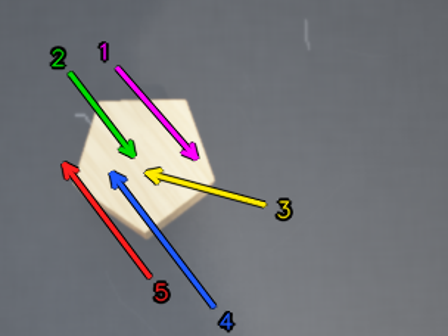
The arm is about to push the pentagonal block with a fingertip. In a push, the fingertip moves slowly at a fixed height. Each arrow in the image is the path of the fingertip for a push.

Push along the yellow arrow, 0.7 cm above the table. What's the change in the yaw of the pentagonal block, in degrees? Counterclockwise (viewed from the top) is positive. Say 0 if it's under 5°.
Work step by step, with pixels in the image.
The push goes from (263, 204) to (147, 173).
In the image, it goes mostly left.
The center of mass is at (144, 167). Projected to the push's height, it's at (145, 171).
The push's line passes through the center of mass.
Pushing left, through the center of mass, slides it with almost no turn.
Answer: 0
